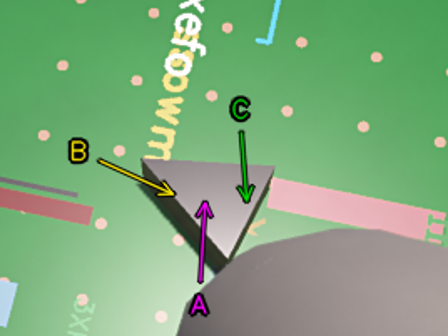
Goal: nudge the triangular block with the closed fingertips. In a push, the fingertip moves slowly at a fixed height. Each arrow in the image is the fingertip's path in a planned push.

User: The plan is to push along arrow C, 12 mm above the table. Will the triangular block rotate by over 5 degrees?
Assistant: Yes
